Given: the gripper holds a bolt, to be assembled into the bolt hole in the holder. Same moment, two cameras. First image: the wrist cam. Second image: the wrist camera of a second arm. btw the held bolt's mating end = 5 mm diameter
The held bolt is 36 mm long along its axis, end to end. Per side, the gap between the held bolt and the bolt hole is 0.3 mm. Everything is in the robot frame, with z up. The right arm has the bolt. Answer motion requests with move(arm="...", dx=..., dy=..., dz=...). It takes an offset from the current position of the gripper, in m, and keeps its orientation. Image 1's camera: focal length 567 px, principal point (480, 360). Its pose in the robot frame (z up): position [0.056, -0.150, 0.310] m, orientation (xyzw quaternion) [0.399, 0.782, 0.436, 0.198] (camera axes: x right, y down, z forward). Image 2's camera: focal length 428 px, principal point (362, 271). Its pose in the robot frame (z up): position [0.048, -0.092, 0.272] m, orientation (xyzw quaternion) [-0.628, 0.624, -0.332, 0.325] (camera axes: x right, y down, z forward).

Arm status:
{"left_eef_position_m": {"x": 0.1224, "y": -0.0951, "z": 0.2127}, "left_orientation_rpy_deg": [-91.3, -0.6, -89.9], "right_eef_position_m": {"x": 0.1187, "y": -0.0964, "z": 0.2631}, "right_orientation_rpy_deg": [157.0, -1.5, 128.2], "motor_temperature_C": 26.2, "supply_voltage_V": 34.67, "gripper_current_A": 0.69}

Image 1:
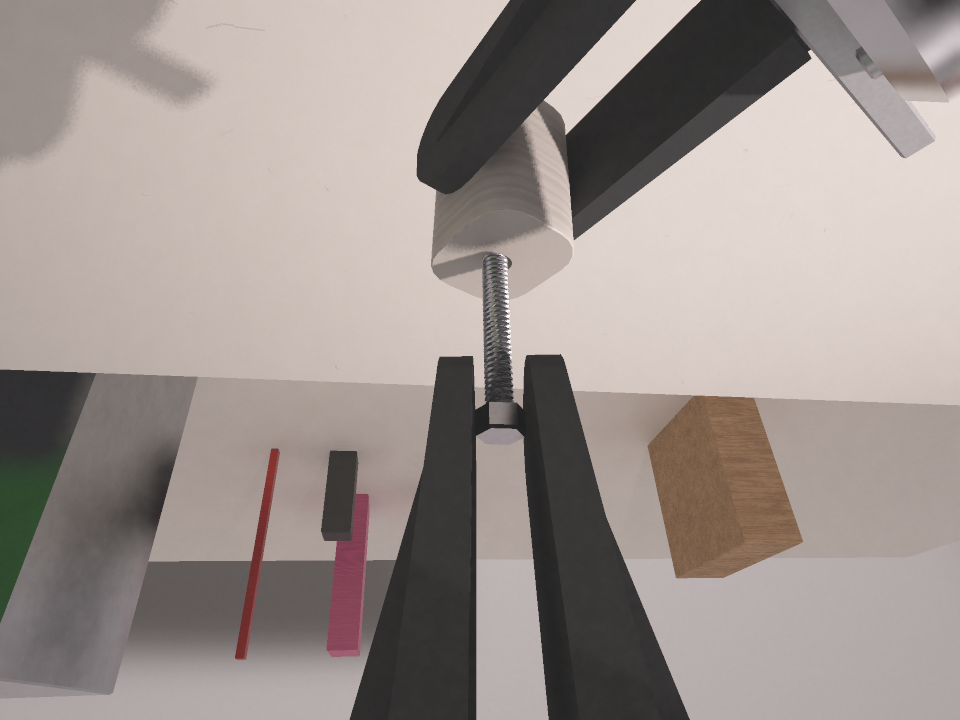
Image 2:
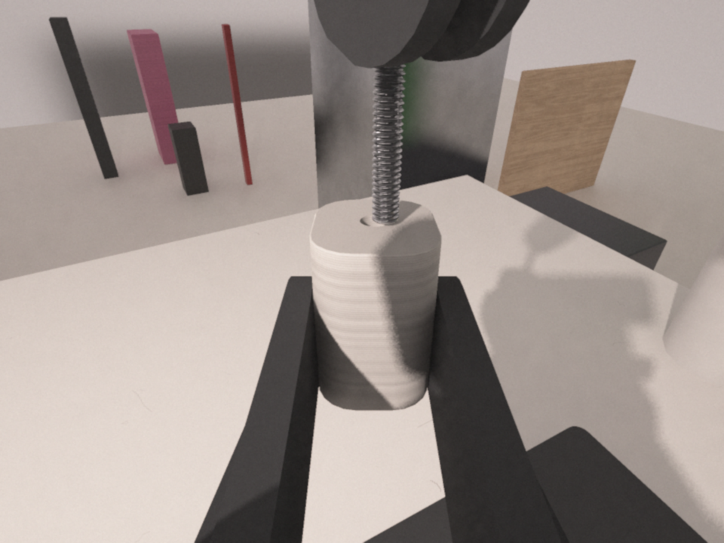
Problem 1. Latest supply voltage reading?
34.67 V

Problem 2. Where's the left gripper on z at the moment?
0.2127

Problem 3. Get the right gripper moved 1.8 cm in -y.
move(arm="right", dx=0.0000, dy=-0.0180, dz=0.0000)

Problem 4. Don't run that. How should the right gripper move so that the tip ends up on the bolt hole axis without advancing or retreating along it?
move(arm="right", dx=0.0013, dy=0.0018, dz=-0.0002)
